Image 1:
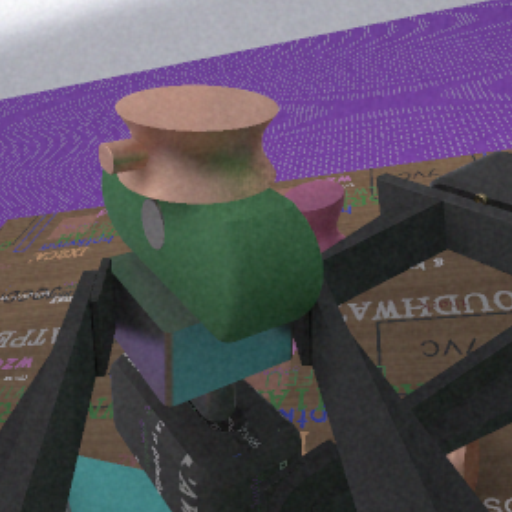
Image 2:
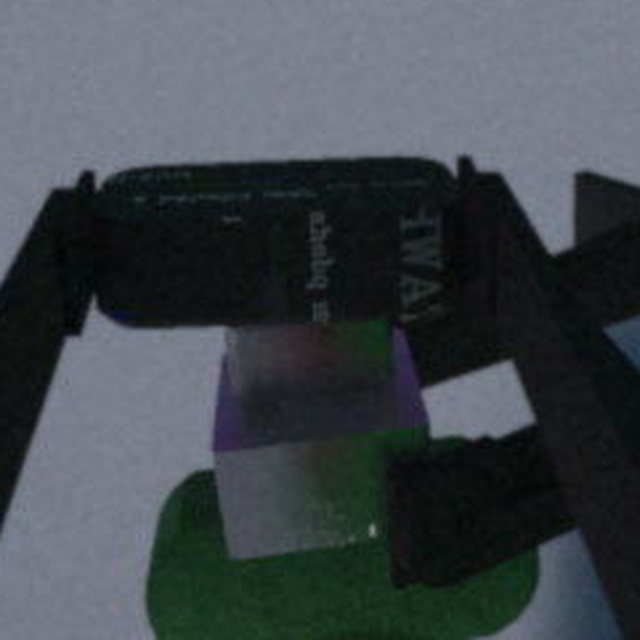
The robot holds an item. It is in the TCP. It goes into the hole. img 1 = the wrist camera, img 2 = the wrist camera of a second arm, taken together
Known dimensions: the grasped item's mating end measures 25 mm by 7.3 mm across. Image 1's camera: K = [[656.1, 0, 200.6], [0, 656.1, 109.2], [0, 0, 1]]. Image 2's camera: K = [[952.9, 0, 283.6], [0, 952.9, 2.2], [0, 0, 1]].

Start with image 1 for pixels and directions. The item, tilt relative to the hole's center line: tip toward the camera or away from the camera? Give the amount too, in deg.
5 deg away

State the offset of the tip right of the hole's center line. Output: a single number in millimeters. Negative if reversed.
-2.0

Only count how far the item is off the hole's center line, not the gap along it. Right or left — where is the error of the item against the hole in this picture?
Left

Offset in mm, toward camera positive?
2.9 mm

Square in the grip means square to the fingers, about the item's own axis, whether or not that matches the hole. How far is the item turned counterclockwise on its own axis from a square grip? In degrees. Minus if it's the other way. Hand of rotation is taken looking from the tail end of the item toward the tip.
28

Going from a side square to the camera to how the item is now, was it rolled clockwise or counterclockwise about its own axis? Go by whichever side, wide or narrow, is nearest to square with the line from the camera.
Counterclockwise
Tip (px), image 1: [196, 384]
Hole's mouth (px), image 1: [206, 393]
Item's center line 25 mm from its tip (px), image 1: [196, 281]
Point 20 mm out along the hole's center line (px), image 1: [201, 310]
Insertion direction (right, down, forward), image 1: [0.05, 0.98, 0.20]
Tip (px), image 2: [305, 313]
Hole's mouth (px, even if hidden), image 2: [294, 294]
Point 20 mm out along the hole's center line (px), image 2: [299, 424]
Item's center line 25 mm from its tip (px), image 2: [328, 469]
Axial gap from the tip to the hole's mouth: 4.3 mm
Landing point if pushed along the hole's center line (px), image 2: [304, 285]
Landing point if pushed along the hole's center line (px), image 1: [197, 402]

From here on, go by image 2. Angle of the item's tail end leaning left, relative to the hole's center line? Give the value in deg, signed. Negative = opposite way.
-6

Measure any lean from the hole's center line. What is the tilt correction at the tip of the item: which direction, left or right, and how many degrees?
Right, 6°
